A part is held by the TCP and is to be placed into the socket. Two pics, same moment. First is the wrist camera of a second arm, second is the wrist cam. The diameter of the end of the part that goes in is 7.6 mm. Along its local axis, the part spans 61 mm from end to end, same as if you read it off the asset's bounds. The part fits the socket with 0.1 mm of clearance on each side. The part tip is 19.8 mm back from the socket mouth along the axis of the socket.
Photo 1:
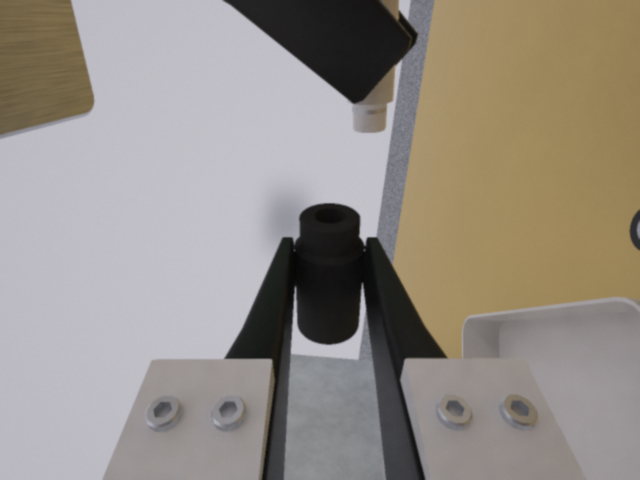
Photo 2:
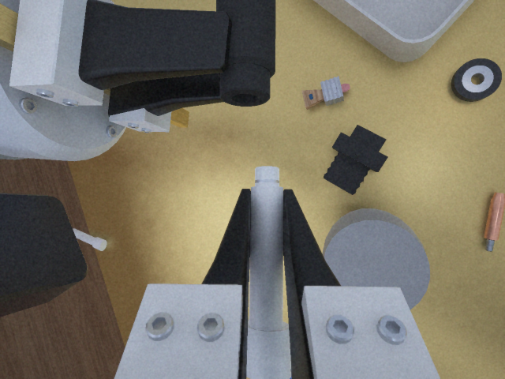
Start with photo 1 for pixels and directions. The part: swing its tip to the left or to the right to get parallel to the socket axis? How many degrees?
2 degrees left
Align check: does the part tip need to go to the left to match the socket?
Yes
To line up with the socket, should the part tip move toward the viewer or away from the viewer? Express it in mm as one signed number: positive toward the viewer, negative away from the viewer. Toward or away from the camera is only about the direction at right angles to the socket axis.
5.2
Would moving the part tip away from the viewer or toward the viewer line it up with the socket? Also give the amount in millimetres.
5.2 mm toward
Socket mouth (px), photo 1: (329, 215)
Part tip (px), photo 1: (369, 128)
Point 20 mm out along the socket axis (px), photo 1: (331, 133)
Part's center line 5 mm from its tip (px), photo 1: (369, 105)
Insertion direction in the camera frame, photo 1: [0.00, 0.86, 0.52]
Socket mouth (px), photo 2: (244, 98)
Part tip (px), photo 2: (267, 168)
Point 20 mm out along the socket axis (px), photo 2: (244, 165)
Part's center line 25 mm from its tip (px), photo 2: (266, 248)
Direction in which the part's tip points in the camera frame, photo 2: [0.01, -0.99, 0.10]
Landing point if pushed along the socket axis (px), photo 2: (267, 106)
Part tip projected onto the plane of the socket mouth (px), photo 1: (363, 207)
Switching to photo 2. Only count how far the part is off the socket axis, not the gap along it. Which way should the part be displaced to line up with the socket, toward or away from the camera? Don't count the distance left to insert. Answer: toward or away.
toward
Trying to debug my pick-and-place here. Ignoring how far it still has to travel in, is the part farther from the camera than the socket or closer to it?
Farther
